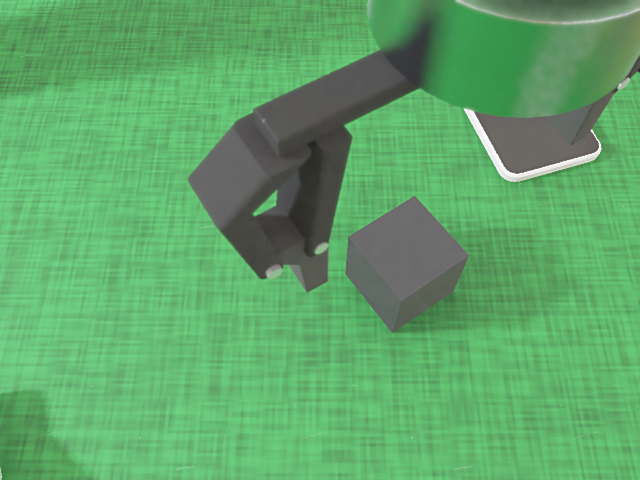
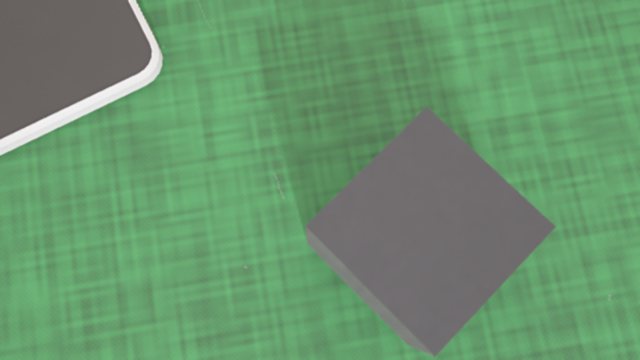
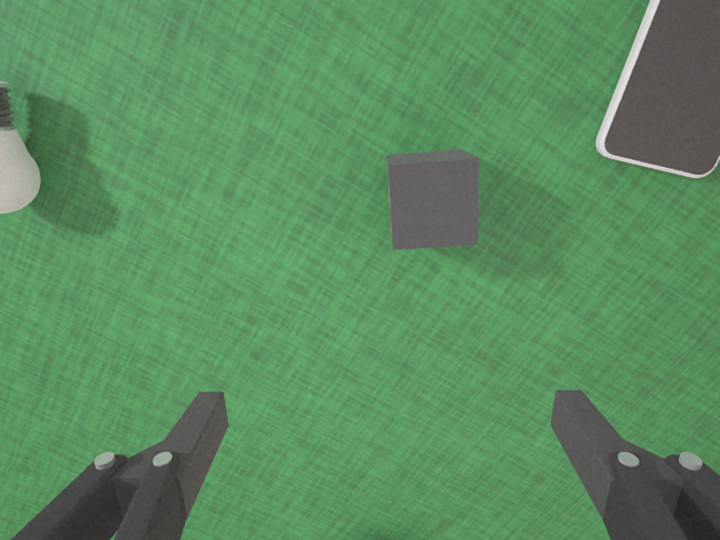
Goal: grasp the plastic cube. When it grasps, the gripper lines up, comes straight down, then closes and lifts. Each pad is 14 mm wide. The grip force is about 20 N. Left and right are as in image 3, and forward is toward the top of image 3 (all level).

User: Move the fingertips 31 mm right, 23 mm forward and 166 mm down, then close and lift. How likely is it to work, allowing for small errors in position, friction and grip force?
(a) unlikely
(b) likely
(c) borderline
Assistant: b

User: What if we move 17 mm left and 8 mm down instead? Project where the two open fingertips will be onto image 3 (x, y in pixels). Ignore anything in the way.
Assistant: (184, 394) and (493, 393)

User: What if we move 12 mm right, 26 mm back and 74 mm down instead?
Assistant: (299, 358) and (512, 357)

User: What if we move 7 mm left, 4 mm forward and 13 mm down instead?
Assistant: (217, 376) and (521, 374)
